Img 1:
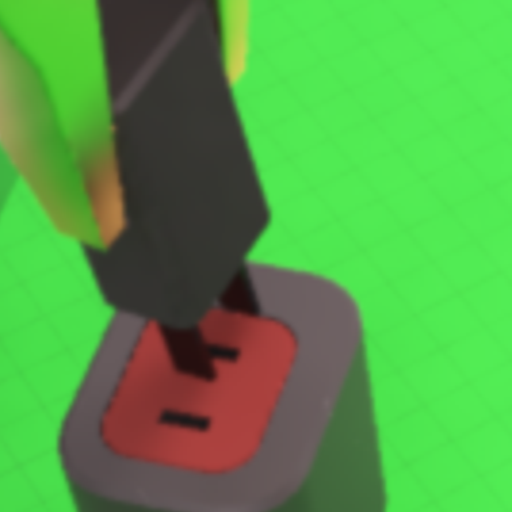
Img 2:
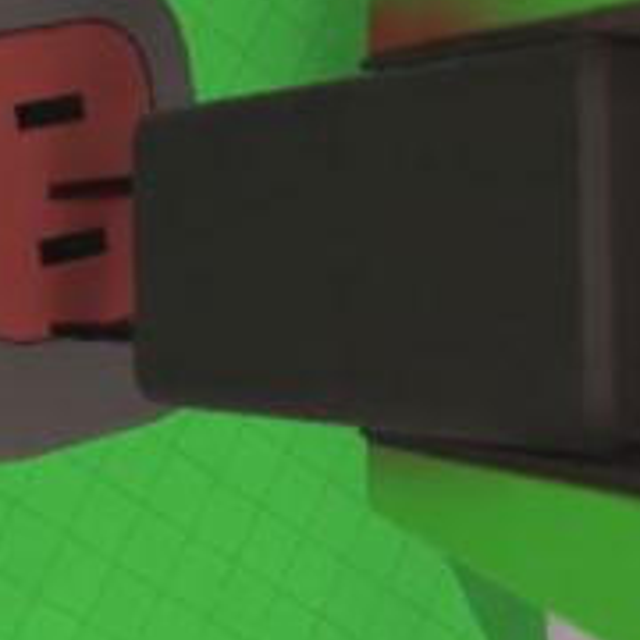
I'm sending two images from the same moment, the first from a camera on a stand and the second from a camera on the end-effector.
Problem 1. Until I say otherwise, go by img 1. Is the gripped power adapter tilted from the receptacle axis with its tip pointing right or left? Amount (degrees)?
5° right
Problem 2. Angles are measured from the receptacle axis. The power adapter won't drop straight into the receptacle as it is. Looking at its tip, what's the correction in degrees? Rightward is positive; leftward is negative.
-5°
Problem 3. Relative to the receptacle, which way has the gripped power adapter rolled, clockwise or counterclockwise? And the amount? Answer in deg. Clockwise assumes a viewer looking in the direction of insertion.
11° clockwise
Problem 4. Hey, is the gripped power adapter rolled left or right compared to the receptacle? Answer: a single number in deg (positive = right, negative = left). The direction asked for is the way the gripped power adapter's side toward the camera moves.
-11
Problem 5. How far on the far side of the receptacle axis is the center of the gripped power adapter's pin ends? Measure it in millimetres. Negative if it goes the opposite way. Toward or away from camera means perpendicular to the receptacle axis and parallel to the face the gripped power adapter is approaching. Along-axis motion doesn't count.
6
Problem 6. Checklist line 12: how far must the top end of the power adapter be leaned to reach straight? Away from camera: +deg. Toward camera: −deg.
-3°
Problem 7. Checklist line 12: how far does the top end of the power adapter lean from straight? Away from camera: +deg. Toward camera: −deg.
3°
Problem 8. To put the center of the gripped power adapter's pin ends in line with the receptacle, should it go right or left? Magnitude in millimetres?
4 mm left
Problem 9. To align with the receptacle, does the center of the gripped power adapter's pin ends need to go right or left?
Left
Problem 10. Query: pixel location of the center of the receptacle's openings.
(199, 385)
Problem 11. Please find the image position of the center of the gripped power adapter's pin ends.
(219, 342)
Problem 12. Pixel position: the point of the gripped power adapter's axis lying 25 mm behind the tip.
(176, 224)
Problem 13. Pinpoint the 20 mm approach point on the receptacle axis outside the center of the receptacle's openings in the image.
(178, 295)
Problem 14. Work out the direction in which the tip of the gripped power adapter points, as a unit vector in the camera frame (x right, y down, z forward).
[0.08, 0.58, 0.81]
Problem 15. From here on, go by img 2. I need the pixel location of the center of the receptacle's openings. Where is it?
(61, 179)
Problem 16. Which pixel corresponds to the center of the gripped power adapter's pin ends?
(75, 261)
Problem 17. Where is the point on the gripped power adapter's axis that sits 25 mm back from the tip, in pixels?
(264, 255)
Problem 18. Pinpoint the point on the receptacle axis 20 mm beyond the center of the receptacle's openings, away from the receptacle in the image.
(186, 168)
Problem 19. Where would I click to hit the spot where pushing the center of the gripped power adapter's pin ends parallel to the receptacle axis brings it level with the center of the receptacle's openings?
(72, 261)
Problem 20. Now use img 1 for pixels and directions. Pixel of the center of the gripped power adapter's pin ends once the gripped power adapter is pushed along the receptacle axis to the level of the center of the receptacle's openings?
(220, 345)
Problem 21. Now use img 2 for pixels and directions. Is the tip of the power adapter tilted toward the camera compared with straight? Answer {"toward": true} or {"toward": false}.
{"toward": true}
